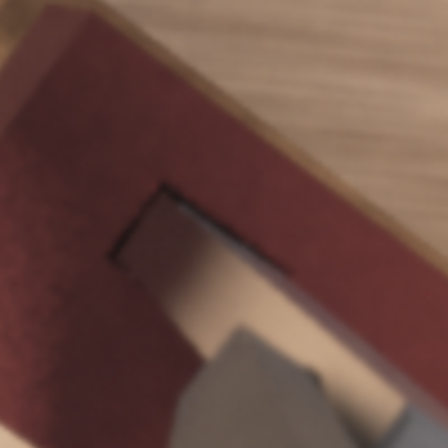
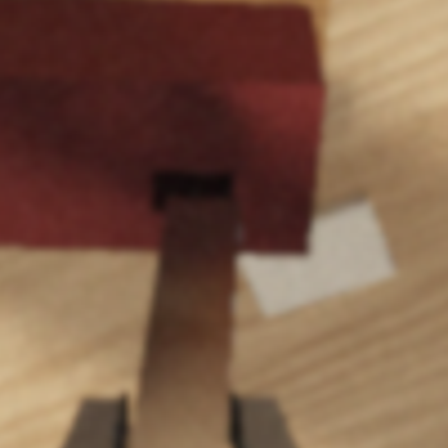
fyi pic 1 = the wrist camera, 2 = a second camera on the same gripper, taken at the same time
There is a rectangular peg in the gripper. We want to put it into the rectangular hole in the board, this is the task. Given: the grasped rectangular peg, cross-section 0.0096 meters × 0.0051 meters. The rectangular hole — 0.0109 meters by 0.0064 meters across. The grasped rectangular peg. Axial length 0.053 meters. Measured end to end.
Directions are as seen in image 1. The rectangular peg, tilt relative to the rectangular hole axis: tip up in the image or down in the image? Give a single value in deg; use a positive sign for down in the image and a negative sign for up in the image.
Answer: -4
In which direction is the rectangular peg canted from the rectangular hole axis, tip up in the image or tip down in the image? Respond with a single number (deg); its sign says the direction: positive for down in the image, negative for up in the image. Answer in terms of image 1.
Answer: -4
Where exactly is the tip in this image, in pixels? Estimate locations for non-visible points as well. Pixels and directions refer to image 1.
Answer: (196, 262)
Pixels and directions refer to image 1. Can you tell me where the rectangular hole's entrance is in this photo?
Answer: (199, 265)
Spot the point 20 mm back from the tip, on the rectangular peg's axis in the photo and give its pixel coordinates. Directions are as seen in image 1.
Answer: (271, 333)
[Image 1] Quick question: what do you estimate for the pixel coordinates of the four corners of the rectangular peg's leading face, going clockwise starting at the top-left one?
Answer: (162, 200), (266, 272), (230, 323), (125, 252)
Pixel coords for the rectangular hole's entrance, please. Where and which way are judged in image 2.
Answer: (193, 193)
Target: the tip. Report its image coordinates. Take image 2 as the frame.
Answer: (204, 214)
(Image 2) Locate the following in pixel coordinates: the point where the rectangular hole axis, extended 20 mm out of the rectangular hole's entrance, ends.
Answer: (194, 280)
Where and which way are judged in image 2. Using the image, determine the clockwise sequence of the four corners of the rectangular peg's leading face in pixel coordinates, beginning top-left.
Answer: (171, 199), (238, 201), (237, 229), (171, 227)
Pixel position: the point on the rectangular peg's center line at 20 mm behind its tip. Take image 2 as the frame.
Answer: (195, 300)
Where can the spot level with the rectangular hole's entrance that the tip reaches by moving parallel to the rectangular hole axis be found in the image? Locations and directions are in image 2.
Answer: (204, 194)
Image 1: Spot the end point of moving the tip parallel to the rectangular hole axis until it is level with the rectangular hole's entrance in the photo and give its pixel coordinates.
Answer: (183, 252)
